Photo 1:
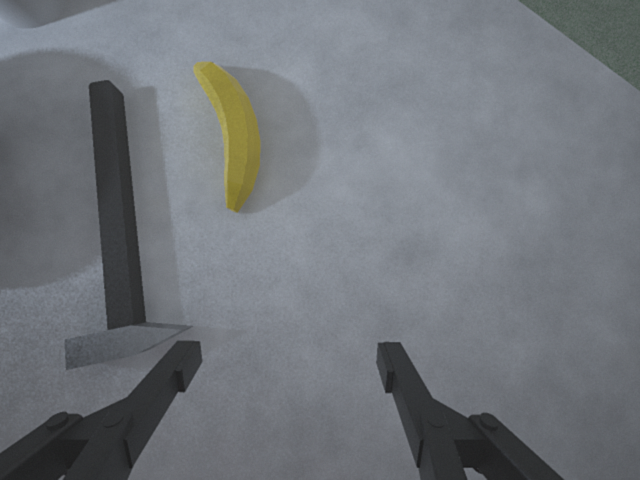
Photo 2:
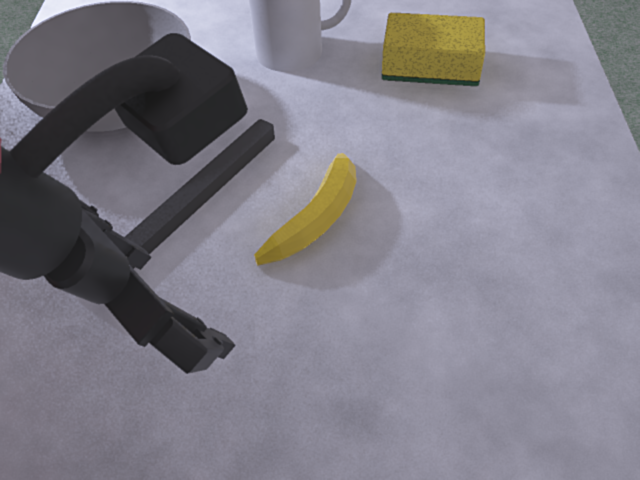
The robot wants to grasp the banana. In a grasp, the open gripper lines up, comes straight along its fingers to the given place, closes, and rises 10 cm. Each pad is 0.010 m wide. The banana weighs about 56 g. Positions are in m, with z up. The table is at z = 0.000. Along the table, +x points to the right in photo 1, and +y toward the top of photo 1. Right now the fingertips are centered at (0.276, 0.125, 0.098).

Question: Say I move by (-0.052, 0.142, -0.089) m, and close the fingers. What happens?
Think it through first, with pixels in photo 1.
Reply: Open fingertips: (193, 143) and (283, 145)
Their height above the table: 0.009 m
Way in: clear.
The fingers overlap it by 0.019 m from their tips.
Width at the pads: 0.029 m
Once gripped, the pads press on it about 5° from head-on.
Weight: about 56 g
Center of mass: (232, 125)
The pads can hold that.
Answer: It's held firmly, and lifts cleanly.
